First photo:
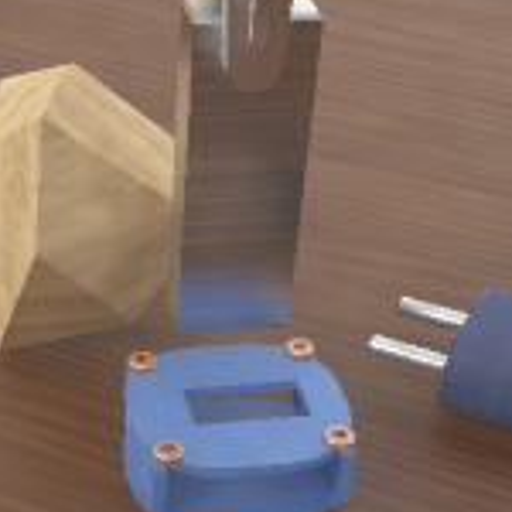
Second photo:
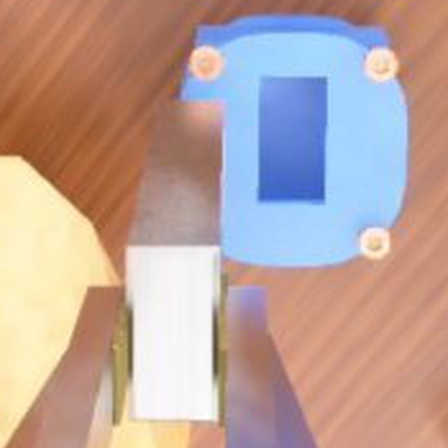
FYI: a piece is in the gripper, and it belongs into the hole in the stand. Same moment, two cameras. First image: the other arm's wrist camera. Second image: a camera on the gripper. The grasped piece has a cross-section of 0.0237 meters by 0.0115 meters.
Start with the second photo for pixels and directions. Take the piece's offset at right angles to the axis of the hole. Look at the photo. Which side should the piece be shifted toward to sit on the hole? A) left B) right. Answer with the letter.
B
